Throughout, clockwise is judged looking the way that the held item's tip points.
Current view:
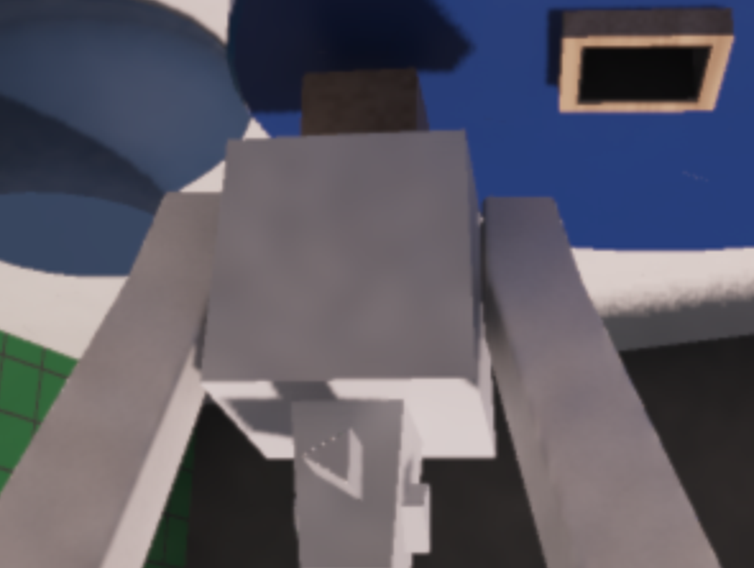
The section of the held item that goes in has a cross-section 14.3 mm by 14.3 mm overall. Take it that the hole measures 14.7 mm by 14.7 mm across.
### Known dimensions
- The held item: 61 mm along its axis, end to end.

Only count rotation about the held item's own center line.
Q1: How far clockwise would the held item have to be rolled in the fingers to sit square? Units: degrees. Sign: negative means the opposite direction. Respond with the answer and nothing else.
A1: 7
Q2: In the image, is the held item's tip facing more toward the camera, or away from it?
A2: away
